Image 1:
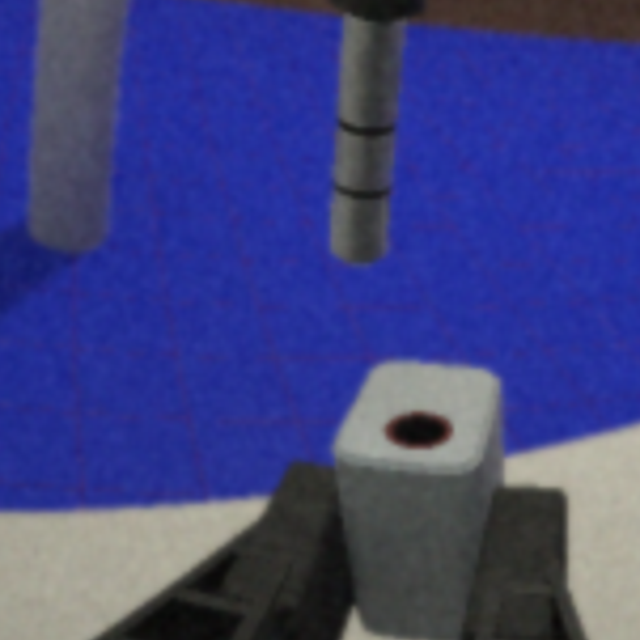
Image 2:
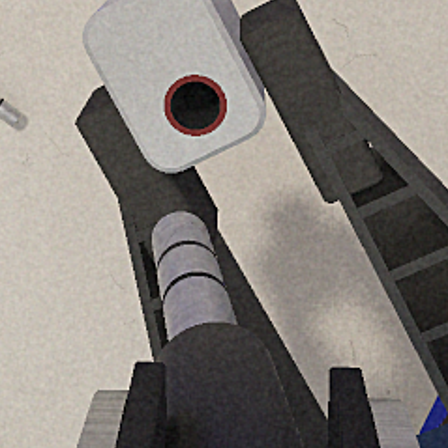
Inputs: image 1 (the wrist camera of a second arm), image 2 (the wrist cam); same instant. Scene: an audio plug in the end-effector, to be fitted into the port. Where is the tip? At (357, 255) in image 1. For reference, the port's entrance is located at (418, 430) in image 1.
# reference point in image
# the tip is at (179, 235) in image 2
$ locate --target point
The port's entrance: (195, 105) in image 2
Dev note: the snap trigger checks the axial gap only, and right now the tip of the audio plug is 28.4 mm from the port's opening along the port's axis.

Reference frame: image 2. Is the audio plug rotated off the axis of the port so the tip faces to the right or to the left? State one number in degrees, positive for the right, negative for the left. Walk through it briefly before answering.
Tip at (179, 235)
30 mm back along its center line: (213, 376)
If it were straight, that would be at (155, 371)
The difference has a component of 58.6 px to the right
At about 12.23 px/mm, that's 58.6 / 12.23 = 4.8 mm
Its rear end leans asin(4.8 / 30) = 9° that way, so its tip points to the left
Answer: -9
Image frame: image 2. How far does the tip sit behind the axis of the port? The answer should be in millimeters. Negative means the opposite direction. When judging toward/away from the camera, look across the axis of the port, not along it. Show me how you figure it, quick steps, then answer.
Image 2: tip at (179, 235), port at (195, 105)
Image 1: tip at (357, 255), port at (418, 430)
Let g be the gap along the axis, d the offset away from image 2's camera, and s the offset to the right in image 2
s ≈ 1.0 mm
In image 2 it looks 14.6 mm out along the axis: 0.25 g + 0.97 d - 0.01 s = 14.6
In image 1 it looks 20.0 mm out along the axis: 0.82 g - 0.35 d - 0.45 s = 20.0
Solving: g = 28.3 mm, d = 7.8 mm
Answer: +7.8
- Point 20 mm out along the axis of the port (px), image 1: (409, 297)
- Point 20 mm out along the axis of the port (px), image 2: (186, 146)
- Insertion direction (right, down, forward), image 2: [0.11, -0.25, 0.96]
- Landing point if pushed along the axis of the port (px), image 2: (192, 159)
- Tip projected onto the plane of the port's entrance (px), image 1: (375, 456)
